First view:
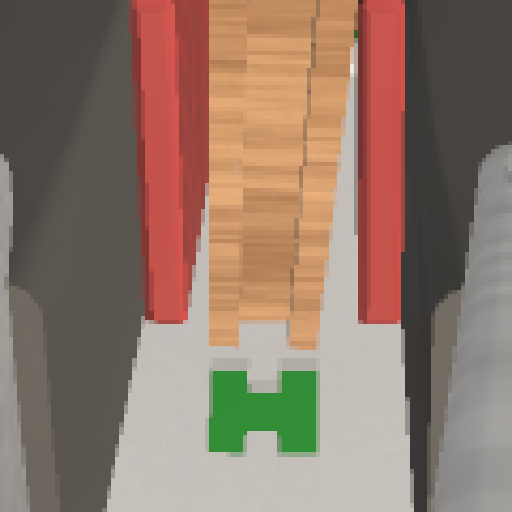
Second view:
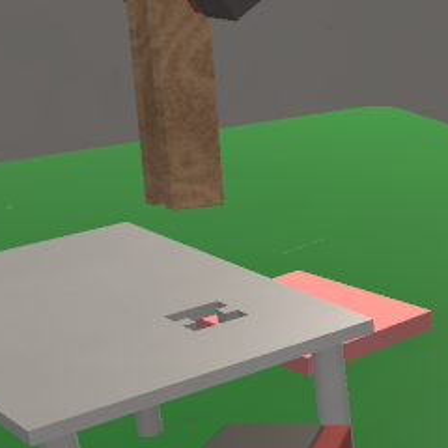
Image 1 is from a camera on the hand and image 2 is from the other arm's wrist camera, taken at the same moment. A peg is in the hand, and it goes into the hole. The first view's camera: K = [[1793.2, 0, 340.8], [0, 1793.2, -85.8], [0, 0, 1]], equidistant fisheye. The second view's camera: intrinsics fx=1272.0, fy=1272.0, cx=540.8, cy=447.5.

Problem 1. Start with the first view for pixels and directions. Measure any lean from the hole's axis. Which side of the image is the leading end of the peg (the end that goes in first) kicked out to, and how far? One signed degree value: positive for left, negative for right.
3°

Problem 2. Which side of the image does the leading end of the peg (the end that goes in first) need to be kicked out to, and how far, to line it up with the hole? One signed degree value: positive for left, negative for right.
-3°

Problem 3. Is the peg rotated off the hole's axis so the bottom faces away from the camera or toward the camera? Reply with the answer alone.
away

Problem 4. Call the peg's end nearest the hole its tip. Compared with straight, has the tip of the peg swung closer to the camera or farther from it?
farther

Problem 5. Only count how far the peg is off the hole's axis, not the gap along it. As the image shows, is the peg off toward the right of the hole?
Yes

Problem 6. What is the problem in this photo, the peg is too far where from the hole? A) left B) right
B

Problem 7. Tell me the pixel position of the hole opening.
[262, 405]

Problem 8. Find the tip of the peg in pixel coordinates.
[264, 301]

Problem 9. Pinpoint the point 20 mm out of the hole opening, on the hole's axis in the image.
[253, 288]

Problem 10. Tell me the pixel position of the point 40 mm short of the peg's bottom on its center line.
[280, 26]

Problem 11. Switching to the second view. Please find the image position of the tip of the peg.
[185, 204]

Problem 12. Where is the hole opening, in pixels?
[206, 315]

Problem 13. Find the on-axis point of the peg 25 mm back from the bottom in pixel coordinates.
[170, 31]

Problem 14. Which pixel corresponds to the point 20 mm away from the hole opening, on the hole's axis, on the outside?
[186, 190]

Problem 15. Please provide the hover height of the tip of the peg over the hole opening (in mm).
18 mm

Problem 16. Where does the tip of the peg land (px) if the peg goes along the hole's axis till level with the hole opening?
[202, 314]

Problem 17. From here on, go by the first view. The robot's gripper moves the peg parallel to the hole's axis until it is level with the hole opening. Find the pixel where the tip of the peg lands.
[271, 404]

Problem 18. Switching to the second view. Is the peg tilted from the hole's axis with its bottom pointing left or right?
left

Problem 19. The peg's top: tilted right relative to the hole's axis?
yes
